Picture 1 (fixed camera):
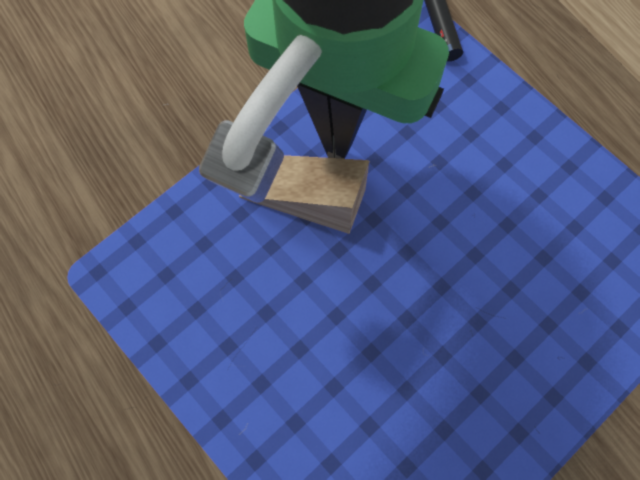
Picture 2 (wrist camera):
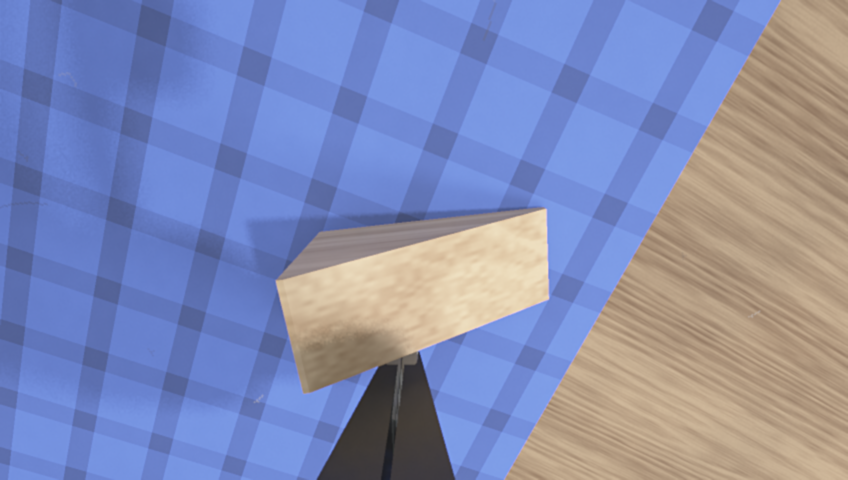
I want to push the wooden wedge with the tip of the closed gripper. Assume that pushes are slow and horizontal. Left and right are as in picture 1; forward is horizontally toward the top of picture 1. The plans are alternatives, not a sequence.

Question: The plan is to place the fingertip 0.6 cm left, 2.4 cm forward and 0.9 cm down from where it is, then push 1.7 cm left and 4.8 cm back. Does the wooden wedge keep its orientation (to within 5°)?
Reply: No.

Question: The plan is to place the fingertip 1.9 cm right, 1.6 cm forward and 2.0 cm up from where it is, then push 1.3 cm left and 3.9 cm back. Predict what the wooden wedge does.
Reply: It slides, and turns clockwise by about 15° (seen from above).

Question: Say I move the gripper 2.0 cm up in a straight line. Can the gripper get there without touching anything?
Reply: Yes.
